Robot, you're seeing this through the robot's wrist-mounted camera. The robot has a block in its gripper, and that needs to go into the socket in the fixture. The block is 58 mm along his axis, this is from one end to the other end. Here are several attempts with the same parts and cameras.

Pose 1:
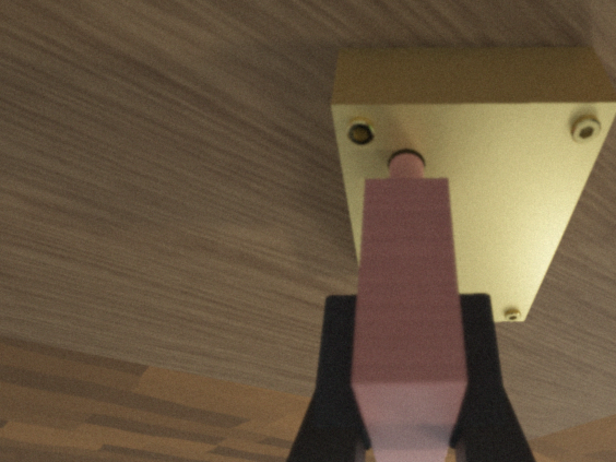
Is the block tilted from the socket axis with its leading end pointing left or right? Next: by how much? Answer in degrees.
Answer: 0.0°
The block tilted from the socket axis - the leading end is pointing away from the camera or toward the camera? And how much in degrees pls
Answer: 0.0°
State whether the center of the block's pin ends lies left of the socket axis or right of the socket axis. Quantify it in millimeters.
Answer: 0.0 mm
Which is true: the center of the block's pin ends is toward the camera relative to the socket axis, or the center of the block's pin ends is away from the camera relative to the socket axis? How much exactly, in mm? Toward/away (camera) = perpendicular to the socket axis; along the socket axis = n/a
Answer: 0.0 mm

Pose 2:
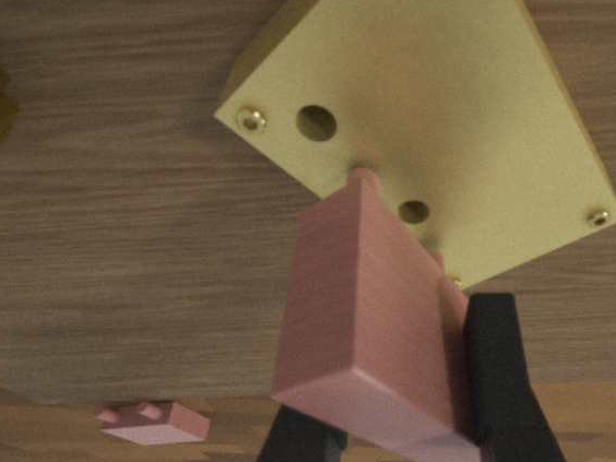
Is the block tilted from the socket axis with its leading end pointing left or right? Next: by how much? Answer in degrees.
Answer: left, 1.2°
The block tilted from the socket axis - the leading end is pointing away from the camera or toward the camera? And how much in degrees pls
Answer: away, 3.8°
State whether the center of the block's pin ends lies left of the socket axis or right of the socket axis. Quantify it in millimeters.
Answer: right, 7.9 mm
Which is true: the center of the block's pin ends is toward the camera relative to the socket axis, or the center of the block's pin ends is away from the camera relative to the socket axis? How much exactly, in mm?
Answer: away, 14.6 mm

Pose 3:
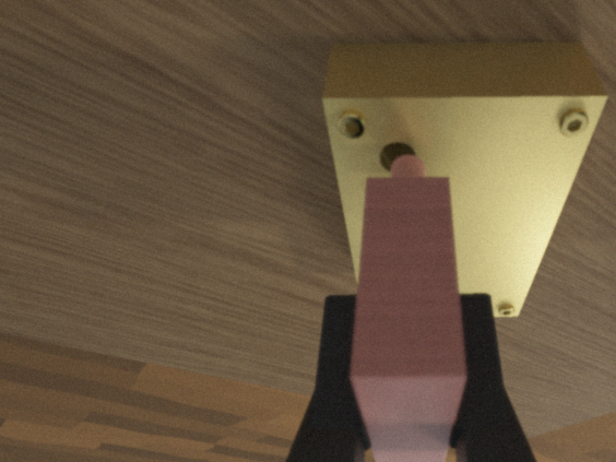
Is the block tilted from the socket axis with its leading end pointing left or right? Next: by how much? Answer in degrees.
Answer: right, 0.5°
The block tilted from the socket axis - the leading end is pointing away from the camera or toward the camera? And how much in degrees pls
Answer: away, 1.1°
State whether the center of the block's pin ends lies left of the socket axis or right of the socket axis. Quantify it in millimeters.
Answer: right, 2.4 mm
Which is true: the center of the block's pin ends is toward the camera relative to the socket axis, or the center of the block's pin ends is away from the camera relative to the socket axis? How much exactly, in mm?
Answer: away, 0.6 mm

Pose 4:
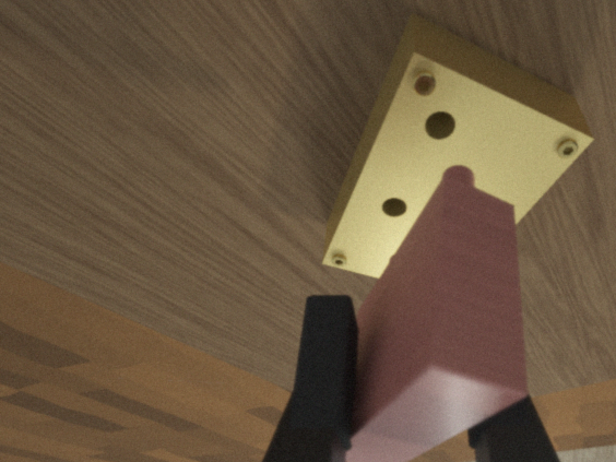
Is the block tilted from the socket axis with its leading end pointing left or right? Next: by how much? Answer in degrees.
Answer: right, 6.9°
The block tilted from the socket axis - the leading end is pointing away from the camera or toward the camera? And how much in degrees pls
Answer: away, 2.7°
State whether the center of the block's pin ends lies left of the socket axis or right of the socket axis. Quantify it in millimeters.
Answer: right, 2.6 mm
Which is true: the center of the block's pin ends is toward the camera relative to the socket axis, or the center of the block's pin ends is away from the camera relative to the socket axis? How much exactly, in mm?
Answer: toward, 4.2 mm

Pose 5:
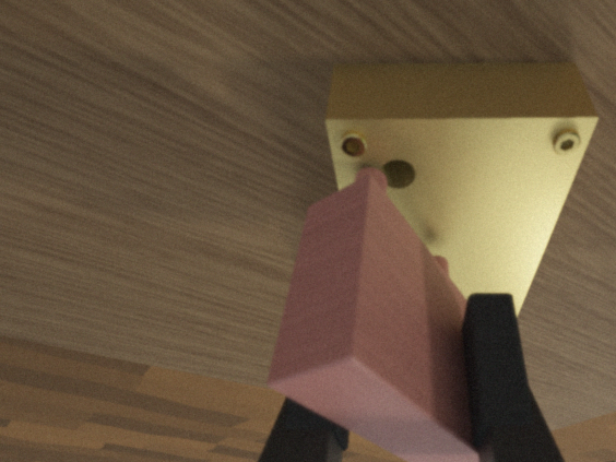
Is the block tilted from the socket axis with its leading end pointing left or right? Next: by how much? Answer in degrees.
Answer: right, 1.0°
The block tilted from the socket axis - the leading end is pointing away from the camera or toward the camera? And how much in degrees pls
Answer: away, 5.3°
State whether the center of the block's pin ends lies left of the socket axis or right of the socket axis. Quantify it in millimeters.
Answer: right, 1.9 mm
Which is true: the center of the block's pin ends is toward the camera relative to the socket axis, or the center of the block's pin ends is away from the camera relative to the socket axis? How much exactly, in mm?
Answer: toward, 2.0 mm

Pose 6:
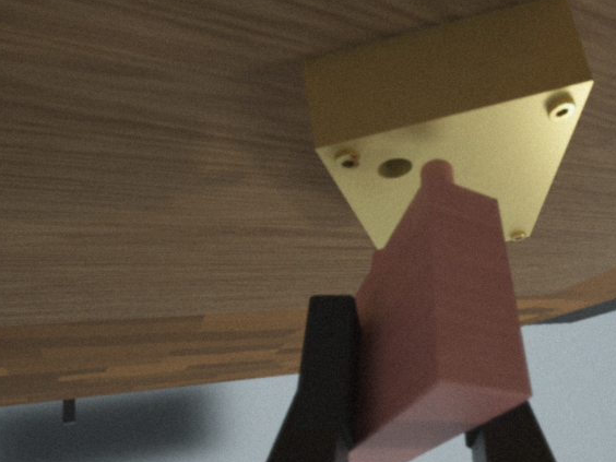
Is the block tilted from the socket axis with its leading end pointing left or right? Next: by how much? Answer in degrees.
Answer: right, 7.4°
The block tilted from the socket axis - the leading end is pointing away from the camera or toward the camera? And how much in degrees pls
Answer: away, 20.7°
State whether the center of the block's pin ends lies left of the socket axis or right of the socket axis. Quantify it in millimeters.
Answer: left, 0.2 mm
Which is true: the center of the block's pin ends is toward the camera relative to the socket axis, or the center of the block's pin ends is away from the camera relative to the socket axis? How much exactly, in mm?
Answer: toward, 6.3 mm

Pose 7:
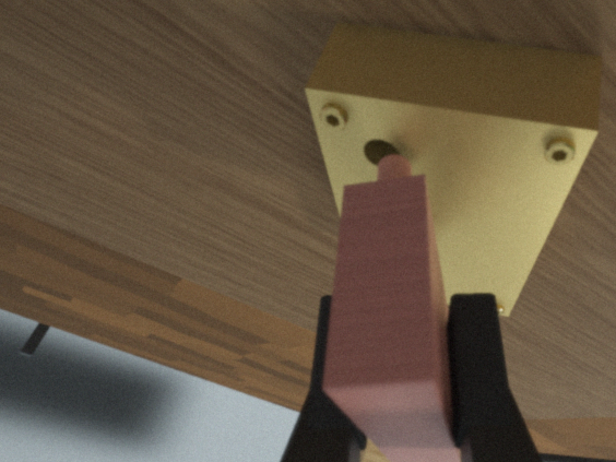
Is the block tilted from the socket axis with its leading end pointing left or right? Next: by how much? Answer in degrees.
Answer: left, 11.6°
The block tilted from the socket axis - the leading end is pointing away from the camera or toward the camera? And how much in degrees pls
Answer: away, 10.4°
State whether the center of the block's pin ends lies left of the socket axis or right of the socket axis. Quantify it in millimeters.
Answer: right, 6.5 mm

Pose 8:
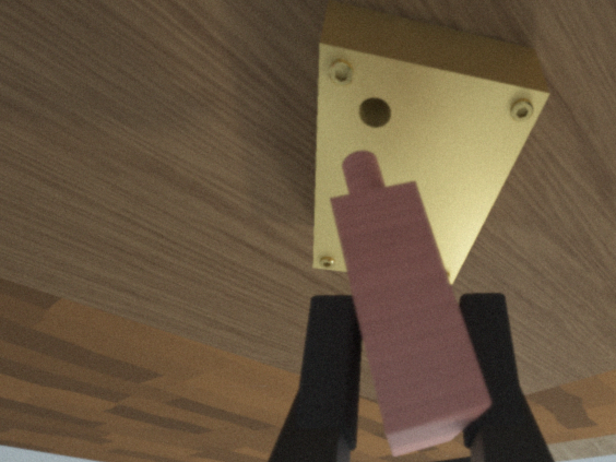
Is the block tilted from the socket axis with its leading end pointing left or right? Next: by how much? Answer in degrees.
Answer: left, 15.6°
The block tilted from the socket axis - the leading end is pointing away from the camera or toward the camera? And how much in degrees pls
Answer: toward, 7.5°
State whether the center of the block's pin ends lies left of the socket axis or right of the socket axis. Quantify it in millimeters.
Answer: right, 0.3 mm
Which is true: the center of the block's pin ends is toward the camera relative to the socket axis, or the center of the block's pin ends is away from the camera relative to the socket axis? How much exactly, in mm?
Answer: toward, 7.6 mm
